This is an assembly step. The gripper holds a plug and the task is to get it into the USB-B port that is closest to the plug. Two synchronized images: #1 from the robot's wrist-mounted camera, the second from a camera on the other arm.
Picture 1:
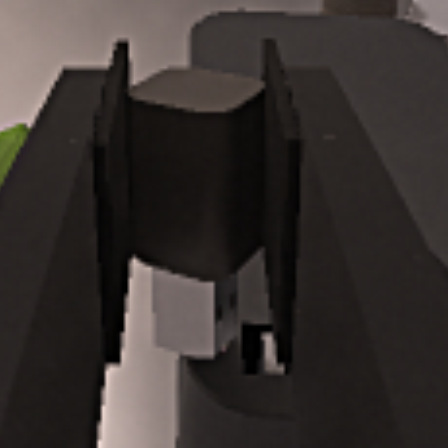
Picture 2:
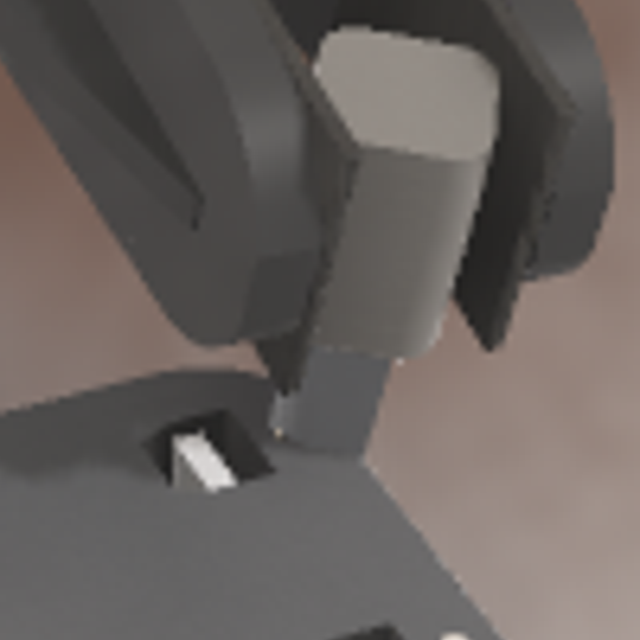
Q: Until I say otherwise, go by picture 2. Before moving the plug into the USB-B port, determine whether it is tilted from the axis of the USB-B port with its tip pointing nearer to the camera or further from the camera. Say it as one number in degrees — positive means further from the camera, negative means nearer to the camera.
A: +9
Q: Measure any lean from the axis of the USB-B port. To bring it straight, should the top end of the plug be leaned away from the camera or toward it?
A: Lean it 9 degrees away from the camera.
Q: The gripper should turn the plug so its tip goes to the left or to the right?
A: So the tip goes to the right.
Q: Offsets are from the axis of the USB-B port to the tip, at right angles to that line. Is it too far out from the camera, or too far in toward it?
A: Too far out from the camera, 4.1 mm.
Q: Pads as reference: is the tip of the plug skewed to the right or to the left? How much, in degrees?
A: 0 degrees
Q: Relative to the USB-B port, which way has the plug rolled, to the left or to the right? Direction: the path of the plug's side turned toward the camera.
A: left
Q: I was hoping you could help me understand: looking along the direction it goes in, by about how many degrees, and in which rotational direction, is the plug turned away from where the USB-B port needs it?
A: 30° clockwise
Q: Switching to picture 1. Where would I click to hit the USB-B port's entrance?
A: (274, 348)
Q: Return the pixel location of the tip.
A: (198, 338)
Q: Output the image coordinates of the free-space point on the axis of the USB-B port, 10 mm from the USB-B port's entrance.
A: (283, 288)
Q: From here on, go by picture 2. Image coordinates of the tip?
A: (319, 410)
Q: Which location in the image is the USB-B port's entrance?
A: (205, 452)
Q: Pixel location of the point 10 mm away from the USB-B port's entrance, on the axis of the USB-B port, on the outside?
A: (209, 343)
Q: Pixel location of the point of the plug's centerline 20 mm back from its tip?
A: (372, 217)
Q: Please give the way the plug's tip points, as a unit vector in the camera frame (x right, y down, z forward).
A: [-0.12, 0.63, 0.77]
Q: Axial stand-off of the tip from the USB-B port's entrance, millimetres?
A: 1.2 mm
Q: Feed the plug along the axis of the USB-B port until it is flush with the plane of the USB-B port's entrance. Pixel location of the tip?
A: (318, 423)
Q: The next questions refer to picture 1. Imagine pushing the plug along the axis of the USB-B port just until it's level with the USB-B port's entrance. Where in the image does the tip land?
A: (197, 345)
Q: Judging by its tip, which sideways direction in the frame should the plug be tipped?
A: Left
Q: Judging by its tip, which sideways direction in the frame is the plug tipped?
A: Right
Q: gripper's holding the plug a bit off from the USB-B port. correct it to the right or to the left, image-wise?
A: to the right
